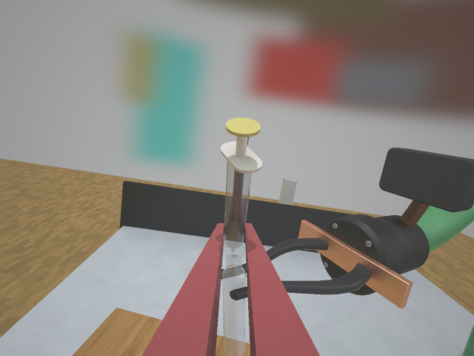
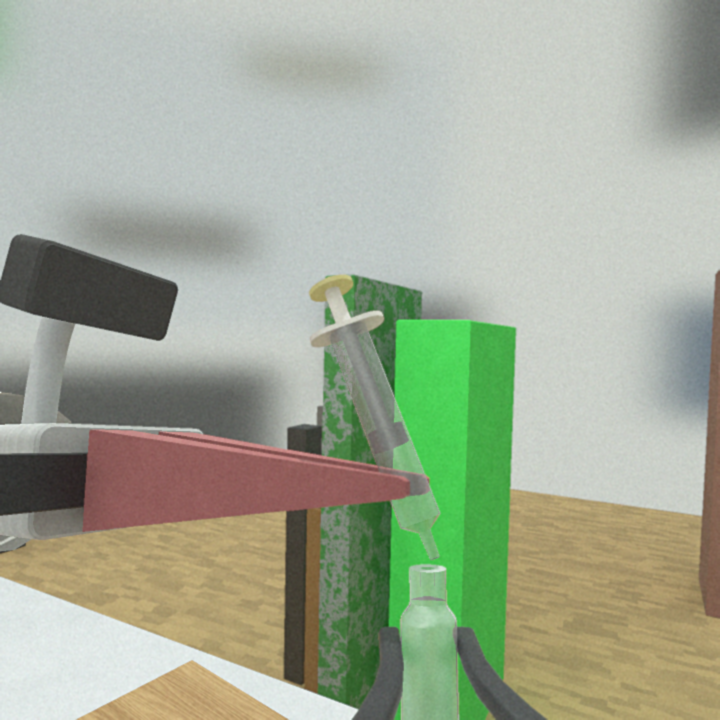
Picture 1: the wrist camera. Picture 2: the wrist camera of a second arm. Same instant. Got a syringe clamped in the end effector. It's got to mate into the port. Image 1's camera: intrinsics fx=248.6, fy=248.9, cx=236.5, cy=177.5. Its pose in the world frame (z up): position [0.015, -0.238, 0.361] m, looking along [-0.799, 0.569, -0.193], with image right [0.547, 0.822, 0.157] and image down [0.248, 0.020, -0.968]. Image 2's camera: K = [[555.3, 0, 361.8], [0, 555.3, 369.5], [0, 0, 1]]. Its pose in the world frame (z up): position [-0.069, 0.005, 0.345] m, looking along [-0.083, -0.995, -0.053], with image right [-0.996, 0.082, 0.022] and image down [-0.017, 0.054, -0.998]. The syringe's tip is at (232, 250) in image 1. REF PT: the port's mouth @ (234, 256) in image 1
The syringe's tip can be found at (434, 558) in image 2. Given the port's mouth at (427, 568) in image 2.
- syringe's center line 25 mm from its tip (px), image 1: (234, 225)
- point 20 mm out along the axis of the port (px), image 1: (233, 228)
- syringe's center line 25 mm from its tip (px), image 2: (402, 474)
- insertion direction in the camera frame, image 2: [0.00, 0.99, -0.14]
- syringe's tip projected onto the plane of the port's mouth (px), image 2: (435, 568)
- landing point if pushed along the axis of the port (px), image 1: (232, 254)
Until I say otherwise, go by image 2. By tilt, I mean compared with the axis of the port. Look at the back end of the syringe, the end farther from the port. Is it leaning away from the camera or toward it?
Away
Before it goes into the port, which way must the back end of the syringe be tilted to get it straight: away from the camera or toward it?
The back end must be tilted 5° toward the camera.
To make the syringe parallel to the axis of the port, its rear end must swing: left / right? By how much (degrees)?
right, 21°
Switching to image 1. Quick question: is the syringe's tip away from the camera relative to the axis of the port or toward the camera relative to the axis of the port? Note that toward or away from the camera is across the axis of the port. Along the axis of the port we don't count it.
away
